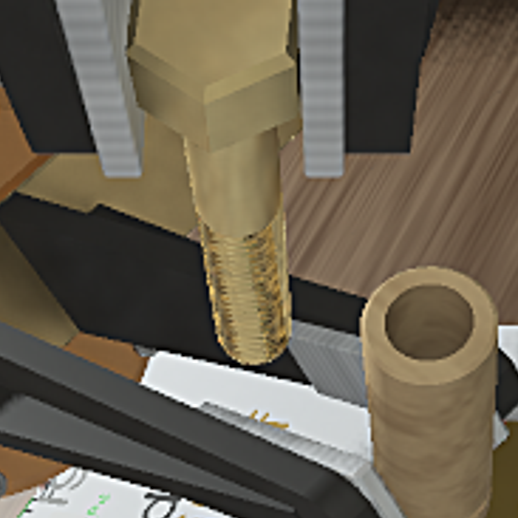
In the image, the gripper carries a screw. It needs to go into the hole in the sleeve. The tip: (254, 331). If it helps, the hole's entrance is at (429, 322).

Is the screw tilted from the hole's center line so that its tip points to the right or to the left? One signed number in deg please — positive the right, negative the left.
-2.9
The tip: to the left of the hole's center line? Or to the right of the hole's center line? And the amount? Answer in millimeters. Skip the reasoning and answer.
13.8 mm left
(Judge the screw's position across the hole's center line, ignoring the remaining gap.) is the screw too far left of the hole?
yes
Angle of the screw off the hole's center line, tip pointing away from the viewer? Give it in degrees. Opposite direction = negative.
+8.9
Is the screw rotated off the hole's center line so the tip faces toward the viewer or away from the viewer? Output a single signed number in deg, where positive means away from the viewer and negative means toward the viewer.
+8.9
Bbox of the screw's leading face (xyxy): [218, 297, 291, 365]
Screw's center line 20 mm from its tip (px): (240, 212)
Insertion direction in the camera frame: [0.13, 0.36, 0.92]
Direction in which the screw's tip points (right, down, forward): [0.07, 0.22, 0.97]
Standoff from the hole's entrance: 1.7 mm
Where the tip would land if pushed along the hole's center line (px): (257, 342)
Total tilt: 9.3°
